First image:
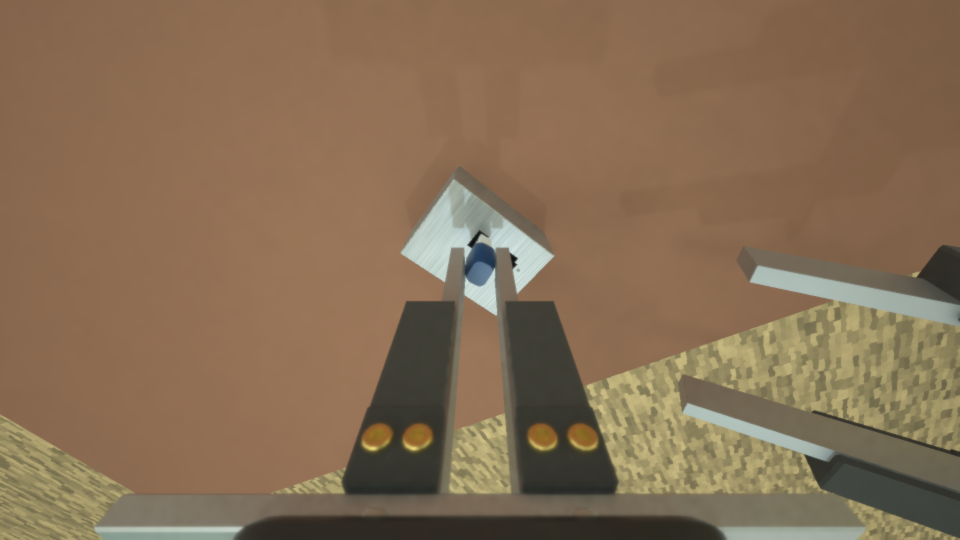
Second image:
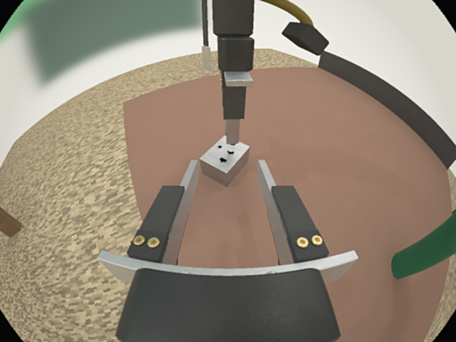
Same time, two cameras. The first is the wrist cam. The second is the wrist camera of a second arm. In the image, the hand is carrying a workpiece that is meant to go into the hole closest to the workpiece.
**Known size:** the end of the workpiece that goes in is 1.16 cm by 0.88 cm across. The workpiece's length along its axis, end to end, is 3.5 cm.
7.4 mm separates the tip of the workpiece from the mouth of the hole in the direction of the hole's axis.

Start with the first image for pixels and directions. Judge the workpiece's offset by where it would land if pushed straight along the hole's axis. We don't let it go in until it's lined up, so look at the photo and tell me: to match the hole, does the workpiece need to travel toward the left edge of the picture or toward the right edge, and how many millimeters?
Toward the left edge, 1.9 mm
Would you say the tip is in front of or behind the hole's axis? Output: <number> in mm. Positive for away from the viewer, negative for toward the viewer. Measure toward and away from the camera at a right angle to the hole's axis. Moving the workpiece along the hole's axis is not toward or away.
-0.7
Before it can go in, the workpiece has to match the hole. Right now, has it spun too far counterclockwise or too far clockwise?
counterclockwise
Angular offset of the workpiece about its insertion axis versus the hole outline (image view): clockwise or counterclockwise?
counterclockwise
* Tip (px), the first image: [481, 245]
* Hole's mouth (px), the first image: [477, 241]
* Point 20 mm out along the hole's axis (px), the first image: [477, 256]
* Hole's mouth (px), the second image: [230, 152]
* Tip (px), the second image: [231, 149]
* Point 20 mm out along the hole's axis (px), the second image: [231, 143]
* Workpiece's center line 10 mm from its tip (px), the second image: [231, 145]
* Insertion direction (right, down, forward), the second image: [-0.01, 0.63, 0.77]
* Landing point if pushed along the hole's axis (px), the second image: [231, 152]
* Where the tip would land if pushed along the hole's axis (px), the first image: [481, 240]
